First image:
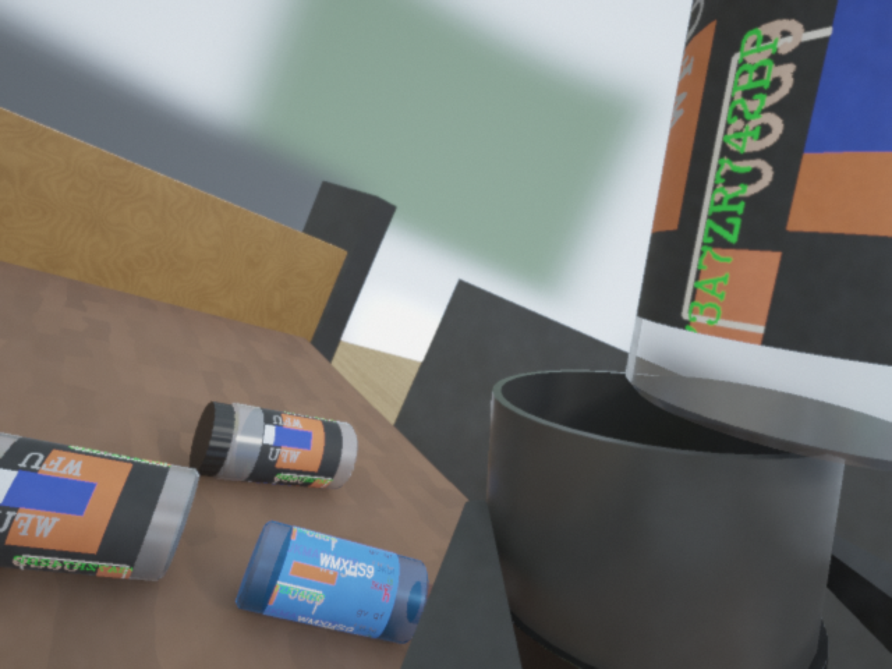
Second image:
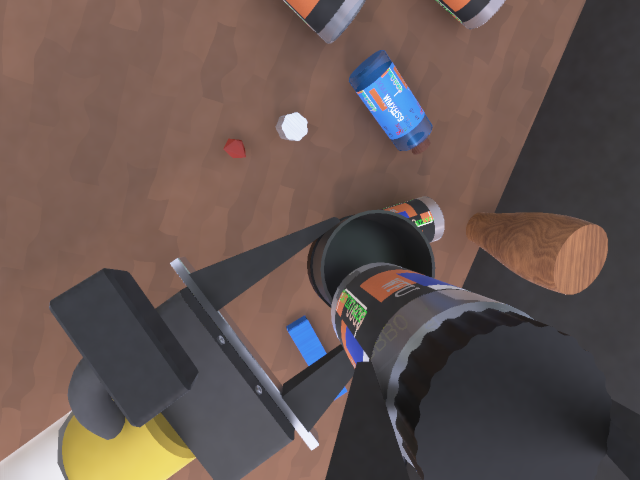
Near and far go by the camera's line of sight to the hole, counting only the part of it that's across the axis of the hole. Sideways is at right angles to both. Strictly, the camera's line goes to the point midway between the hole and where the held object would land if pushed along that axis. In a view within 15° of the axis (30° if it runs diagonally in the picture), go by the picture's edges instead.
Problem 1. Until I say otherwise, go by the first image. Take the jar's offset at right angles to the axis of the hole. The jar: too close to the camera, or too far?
Too close
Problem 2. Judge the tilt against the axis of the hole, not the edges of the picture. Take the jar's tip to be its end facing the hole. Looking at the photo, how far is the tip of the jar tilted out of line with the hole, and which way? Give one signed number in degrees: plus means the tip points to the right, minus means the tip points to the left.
-5°
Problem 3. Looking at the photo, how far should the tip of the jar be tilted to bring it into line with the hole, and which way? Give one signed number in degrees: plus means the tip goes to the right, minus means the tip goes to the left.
5°
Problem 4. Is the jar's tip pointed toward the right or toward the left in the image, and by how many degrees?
Toward the left, 5°
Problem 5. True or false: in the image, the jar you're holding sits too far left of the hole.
False
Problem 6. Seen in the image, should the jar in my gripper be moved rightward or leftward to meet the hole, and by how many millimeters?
Leftward, 20.4 mm
